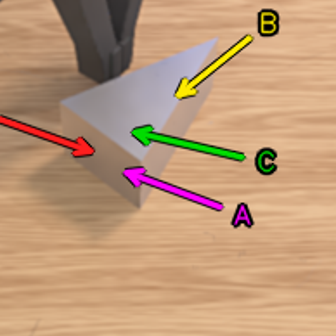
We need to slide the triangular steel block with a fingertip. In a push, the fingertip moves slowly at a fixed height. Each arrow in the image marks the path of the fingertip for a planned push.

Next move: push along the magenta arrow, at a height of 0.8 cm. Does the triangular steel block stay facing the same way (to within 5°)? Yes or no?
No
